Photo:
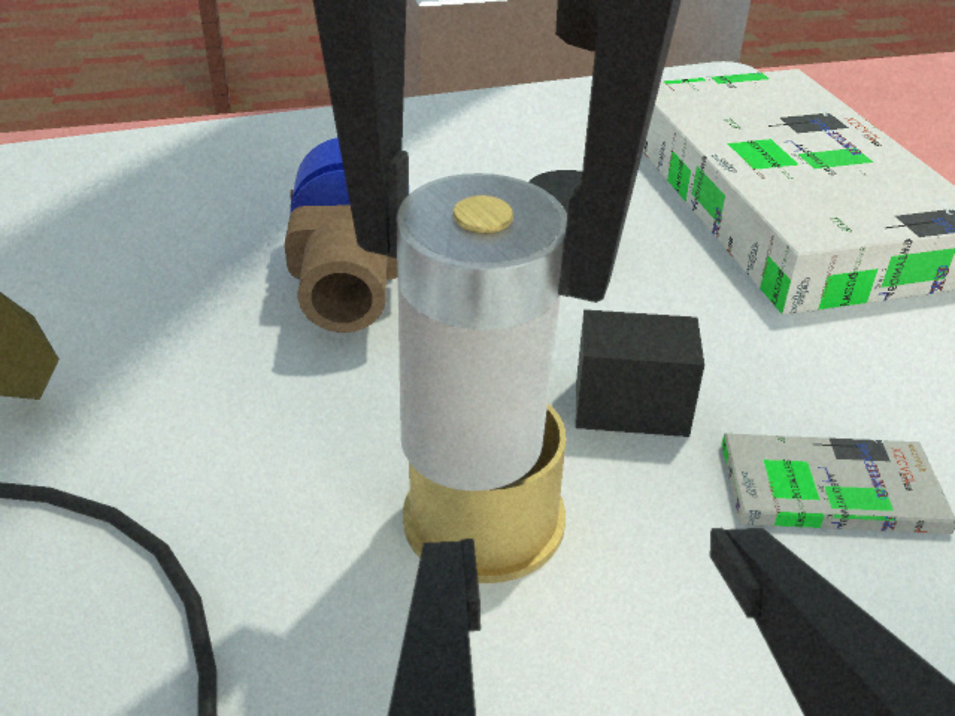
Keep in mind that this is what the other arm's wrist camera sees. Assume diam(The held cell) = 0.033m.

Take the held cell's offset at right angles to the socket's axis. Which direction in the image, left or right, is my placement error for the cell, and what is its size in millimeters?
Left, 3.6 mm
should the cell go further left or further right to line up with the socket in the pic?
further right
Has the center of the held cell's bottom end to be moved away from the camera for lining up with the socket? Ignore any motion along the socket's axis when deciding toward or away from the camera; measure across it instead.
yes
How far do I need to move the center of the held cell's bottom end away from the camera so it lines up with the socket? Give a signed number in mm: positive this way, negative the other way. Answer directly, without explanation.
+4.3
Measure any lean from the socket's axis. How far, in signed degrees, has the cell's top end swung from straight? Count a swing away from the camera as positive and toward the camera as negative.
-3°
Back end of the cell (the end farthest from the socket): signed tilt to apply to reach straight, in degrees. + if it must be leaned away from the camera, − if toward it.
3°
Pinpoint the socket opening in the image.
[486, 432]
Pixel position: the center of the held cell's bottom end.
[471, 437]
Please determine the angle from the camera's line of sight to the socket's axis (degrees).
47°
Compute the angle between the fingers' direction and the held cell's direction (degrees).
0°
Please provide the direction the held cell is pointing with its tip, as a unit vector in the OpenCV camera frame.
[-0.03, 0.75, 0.66]
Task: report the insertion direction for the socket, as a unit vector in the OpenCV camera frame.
[-0.01, 0.79, 0.62]
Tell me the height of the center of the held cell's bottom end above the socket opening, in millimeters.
2.2 mm
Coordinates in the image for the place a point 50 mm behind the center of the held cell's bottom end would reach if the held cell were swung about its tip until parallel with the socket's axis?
[475, 255]
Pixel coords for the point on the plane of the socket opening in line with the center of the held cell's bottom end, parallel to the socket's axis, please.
[471, 444]
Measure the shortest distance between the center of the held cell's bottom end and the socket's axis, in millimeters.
5.6 mm
